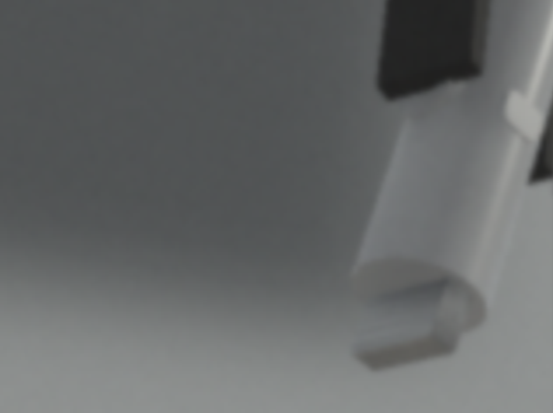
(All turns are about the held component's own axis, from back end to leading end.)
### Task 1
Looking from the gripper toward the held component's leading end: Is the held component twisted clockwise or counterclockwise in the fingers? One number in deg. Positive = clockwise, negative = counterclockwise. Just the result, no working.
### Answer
+14.1
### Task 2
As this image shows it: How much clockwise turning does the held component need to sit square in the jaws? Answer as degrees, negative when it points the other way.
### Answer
+14.1
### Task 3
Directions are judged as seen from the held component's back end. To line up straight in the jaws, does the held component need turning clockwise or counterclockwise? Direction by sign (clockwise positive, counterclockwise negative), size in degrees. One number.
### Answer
-14.1
